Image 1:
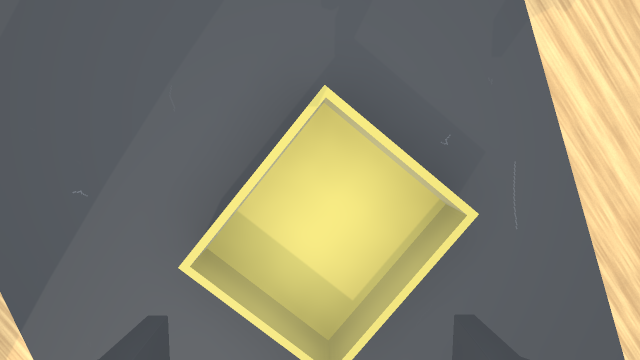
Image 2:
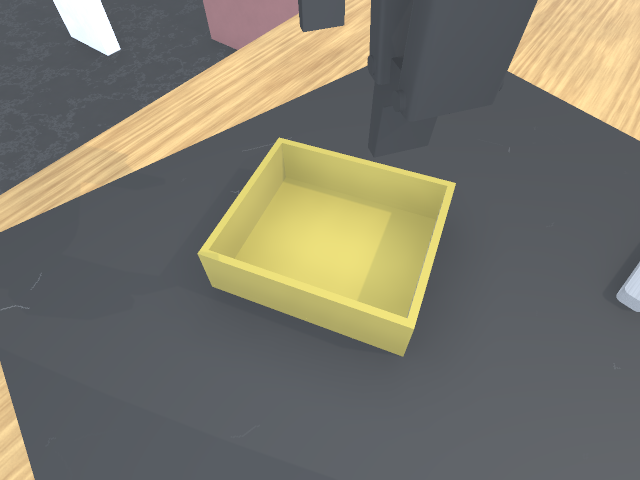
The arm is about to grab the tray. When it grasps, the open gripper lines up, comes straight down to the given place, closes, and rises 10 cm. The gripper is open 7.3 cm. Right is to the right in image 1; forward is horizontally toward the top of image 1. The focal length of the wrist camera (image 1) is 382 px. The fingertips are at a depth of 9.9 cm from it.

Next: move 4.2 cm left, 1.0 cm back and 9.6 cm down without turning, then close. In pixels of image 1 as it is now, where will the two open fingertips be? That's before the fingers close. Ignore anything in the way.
(157, 262) and (301, 262)

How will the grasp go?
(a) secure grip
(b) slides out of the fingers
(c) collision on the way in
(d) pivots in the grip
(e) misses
a

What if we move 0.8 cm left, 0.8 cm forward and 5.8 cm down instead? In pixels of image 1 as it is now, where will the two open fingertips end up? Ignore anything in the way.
(202, 249) and (383, 249)

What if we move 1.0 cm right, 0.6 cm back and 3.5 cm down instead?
(236, 308) and (444, 307)
